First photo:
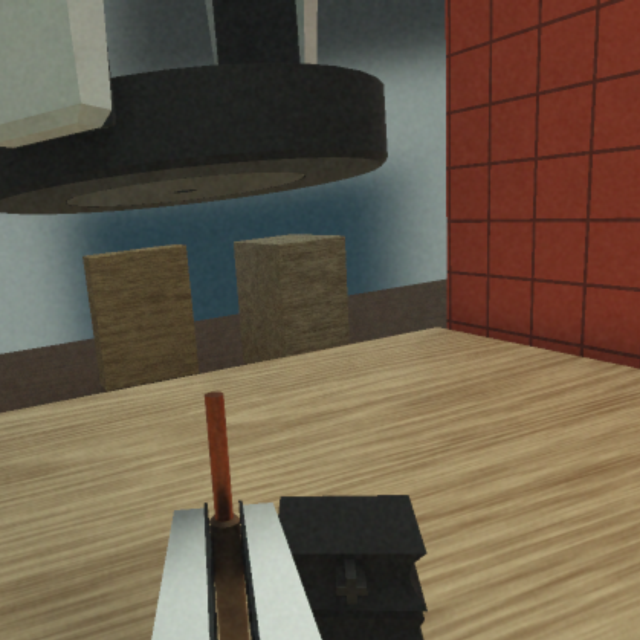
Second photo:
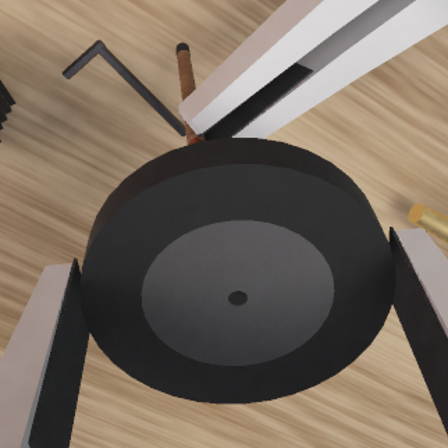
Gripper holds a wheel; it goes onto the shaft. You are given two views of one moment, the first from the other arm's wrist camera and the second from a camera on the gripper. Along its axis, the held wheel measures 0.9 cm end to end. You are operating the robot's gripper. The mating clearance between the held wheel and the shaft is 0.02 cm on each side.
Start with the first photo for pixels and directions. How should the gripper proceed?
Tilt the wheel's tail end 4 degrees nearer to the camera, pivoting on its leading end. Shift the wheel 2 mm to the right and 3 mm further from the camera. Then guide it straight on.
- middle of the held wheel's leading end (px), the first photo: (184,191)
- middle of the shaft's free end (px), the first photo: (213,394)
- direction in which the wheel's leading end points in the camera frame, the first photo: [0.11, 0.98, 0.17]
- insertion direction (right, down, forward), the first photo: [0.09, 0.97, 0.25]
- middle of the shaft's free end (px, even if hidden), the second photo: (202,182)
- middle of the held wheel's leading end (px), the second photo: (234,262)
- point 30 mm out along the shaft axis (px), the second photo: (214,259)
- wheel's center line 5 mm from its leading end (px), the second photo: (236,281)
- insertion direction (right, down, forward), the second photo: [-0.07, -0.40, 0.91]
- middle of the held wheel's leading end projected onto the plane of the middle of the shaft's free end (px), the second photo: (217,180)
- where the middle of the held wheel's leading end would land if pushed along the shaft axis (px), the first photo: (203,401)
